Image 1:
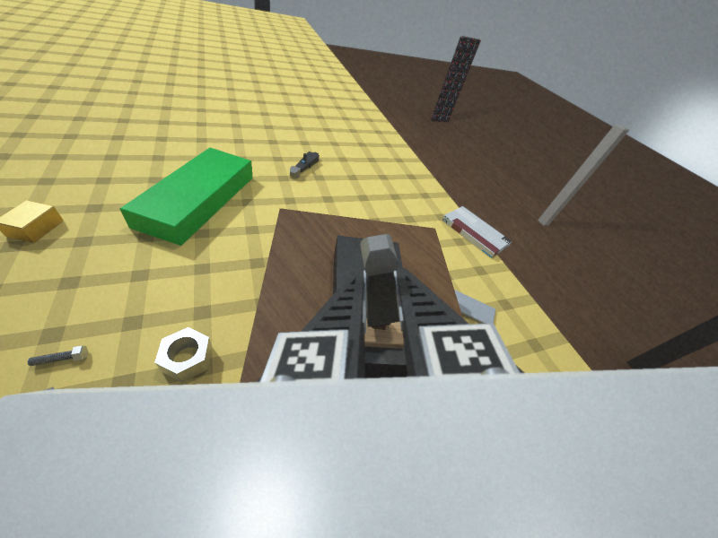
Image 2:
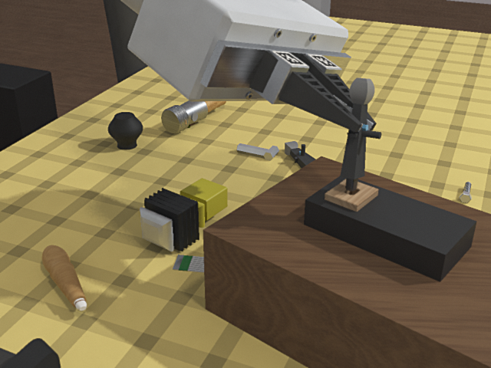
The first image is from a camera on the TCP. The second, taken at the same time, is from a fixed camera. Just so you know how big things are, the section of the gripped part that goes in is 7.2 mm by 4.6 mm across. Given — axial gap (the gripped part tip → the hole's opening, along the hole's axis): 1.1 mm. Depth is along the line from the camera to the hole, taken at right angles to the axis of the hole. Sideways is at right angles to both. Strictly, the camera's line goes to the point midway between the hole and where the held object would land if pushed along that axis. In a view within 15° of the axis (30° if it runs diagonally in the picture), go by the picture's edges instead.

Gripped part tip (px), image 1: (382, 322)
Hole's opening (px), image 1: (379, 323)
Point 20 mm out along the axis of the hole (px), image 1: (391, 298)
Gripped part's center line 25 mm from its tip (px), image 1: (381, 297)
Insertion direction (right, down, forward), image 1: [-0.19, 0.66, 0.73]
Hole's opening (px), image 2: (352, 190)
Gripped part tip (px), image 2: (350, 190)
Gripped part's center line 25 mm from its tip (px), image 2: (356, 144)
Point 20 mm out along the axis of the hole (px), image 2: (355, 157)
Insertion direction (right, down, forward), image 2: [-0.01, 0.87, 0.49]
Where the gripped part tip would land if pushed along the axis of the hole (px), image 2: (350, 191)
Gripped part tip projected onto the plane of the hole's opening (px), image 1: (382, 323)
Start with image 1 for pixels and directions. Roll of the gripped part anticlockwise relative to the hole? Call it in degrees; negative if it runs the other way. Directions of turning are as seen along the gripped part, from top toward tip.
6
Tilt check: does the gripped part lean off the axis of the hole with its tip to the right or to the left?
Right
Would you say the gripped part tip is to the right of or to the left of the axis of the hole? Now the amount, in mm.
1 mm right
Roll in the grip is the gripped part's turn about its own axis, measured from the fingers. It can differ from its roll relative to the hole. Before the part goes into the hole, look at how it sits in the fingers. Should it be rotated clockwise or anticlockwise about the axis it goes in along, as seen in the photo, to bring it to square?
It should be rotated clockwise.
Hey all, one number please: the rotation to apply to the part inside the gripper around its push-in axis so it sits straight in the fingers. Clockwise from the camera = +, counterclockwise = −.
7°
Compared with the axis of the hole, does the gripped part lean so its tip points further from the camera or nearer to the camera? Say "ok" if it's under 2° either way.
Further
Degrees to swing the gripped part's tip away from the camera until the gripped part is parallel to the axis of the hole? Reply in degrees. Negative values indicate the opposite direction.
-14
